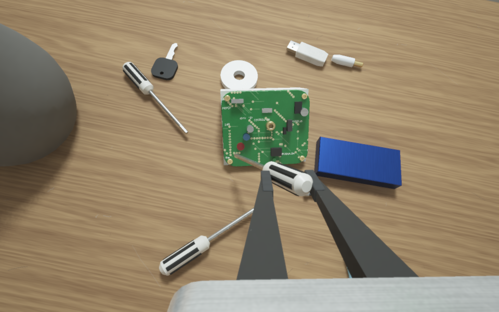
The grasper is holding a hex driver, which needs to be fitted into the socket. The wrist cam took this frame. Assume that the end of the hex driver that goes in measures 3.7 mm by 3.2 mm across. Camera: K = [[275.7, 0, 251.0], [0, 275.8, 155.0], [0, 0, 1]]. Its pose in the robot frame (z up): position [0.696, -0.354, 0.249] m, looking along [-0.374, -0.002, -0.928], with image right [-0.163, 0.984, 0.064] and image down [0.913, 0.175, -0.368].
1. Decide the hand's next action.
Tilt the hex driver's rear end 19 degrees to the left and 5 degrees toward the bottom of the picture, pivoting on its tip. Move the hex driver 32.0 mm to the right and 23.6 mm toward the top of the picture. Then push it straight in.
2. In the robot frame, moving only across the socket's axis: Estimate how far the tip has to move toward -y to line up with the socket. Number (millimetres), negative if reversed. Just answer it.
-27.3
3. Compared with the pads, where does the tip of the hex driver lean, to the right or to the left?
left
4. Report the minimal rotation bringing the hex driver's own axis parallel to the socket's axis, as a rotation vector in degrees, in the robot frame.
[14, 9, -12]
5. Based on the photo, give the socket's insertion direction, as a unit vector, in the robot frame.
[-0.59, -0.14, -0.79]
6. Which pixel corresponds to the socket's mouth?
(271, 126)
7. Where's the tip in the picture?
(235, 155)
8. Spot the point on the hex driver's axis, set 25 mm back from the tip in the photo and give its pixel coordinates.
(247, 160)
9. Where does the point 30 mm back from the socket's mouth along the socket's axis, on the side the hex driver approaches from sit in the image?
(277, 133)
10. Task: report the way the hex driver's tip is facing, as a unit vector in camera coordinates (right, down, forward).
[-0.42, -0.16, 0.90]
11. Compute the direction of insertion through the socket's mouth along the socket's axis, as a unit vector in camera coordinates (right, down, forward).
[-0.09, -0.28, 0.96]
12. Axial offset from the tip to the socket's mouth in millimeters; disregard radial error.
Hard to tell when looking along the axis: about 0 to 21 mm. A side view would settle it.
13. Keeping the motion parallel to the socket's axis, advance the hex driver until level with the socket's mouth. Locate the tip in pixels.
(235, 152)
